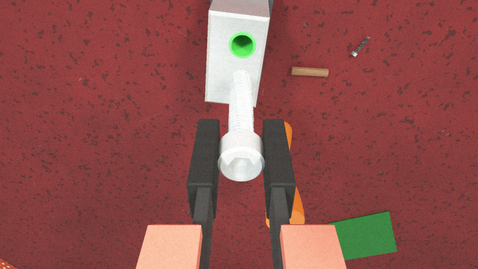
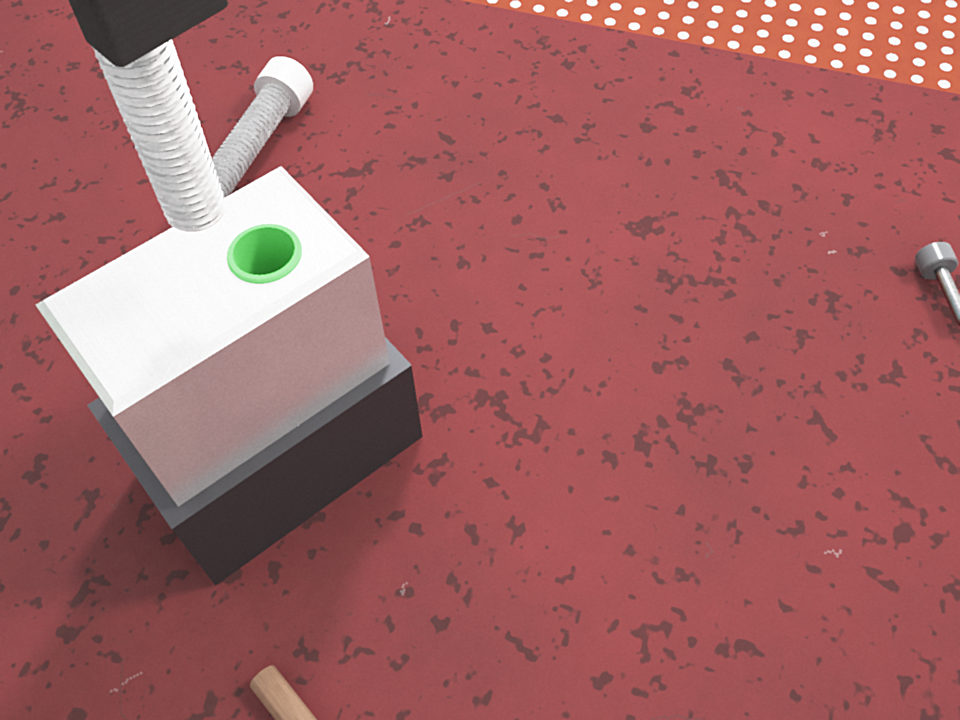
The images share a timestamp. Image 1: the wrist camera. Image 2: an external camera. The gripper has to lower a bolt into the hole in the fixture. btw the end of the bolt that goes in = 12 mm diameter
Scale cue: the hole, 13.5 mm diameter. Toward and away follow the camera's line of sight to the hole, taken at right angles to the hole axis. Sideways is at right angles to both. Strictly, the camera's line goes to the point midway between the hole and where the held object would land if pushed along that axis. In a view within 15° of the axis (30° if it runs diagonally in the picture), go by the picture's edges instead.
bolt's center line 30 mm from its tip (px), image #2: (151, 91)
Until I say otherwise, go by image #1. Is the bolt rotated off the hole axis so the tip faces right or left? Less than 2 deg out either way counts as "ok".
left
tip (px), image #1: (241, 78)
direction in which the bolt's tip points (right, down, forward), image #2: [-0.01, 0.52, 0.86]
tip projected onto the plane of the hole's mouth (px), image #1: (242, 62)
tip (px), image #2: (196, 209)
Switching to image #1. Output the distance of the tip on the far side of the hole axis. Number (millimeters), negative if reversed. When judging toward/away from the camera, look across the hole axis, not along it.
10.7
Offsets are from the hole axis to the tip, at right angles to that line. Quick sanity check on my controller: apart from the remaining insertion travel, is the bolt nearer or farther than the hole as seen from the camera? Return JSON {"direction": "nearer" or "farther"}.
{"direction": "farther"}
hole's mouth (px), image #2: (263, 250)
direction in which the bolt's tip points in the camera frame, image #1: [0.00, -0.60, 0.80]
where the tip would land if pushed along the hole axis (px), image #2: (224, 279)
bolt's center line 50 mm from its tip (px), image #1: (241, 131)
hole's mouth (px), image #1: (242, 45)
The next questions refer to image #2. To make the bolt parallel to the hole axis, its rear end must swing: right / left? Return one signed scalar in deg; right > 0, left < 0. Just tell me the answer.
-1.1
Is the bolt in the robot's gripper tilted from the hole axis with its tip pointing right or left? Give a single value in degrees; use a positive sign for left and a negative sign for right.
1.1
